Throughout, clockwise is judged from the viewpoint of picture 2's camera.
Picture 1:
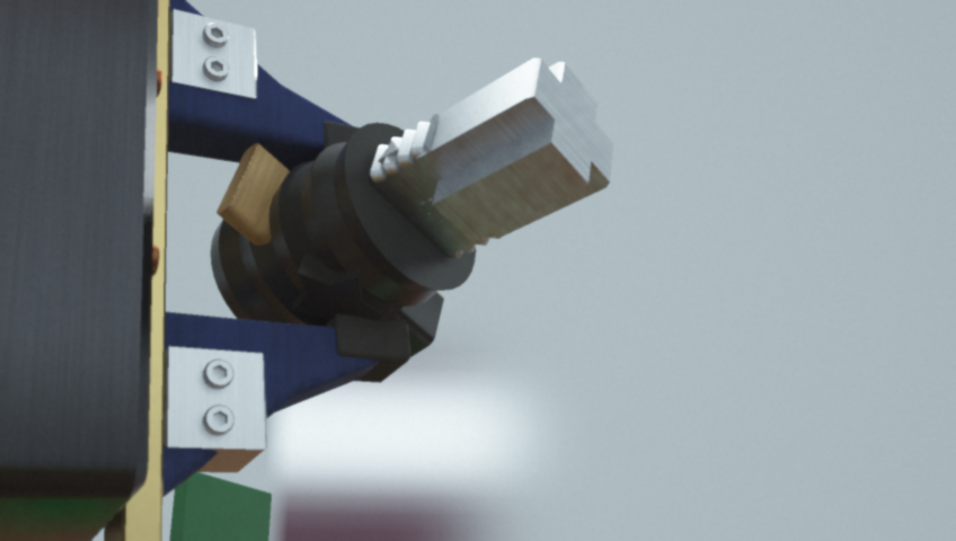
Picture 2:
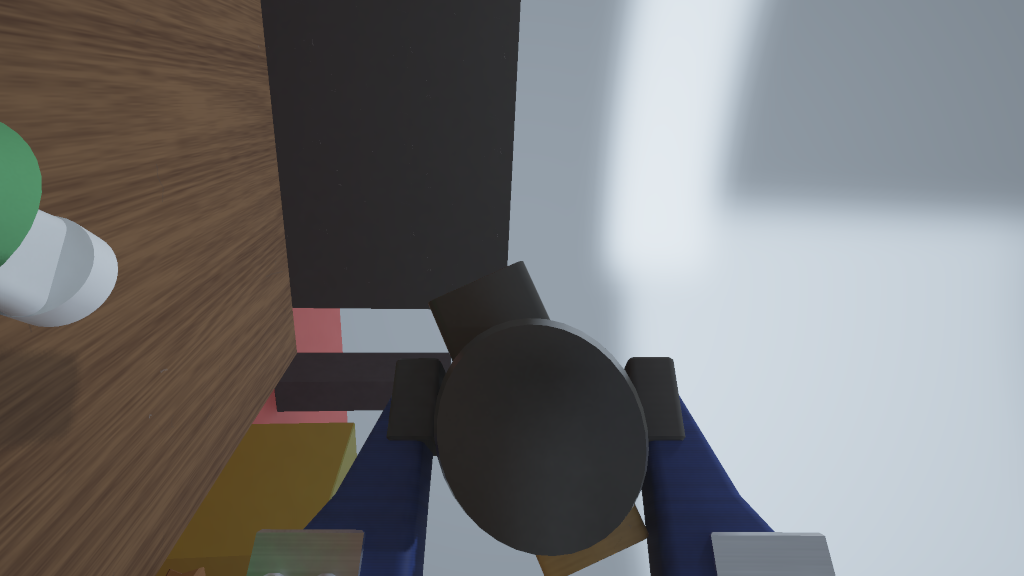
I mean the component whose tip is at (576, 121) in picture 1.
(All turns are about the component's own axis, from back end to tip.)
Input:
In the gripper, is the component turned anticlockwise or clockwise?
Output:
anticlockwise
